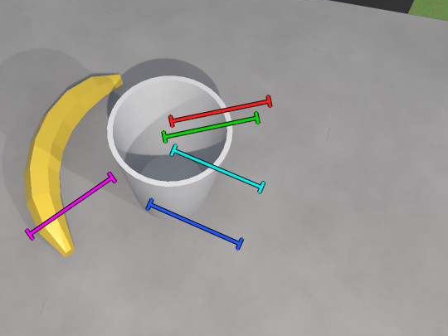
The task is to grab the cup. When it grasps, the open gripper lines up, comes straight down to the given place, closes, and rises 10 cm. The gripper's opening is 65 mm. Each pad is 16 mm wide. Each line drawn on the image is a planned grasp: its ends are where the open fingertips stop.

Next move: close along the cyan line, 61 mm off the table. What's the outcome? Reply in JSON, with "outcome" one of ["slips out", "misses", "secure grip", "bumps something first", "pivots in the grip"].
{"outcome": "secure grip"}
